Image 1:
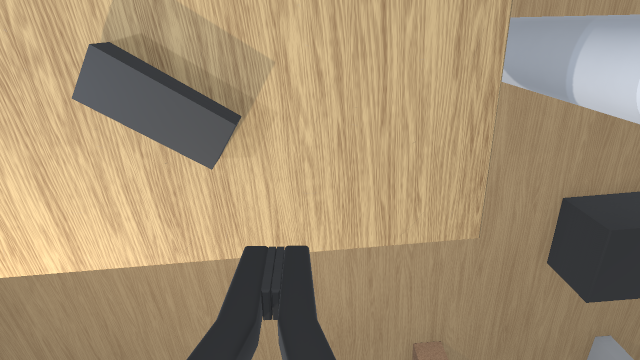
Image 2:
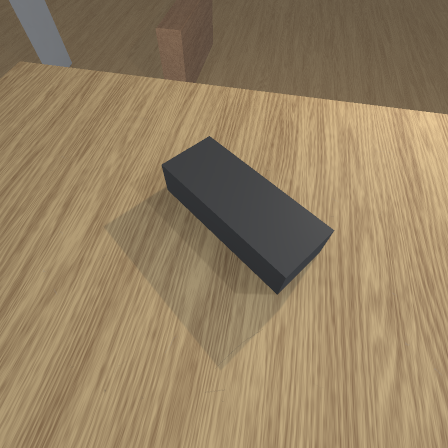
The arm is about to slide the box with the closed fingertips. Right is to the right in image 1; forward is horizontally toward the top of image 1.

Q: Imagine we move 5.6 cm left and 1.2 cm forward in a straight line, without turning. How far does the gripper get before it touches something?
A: All the way
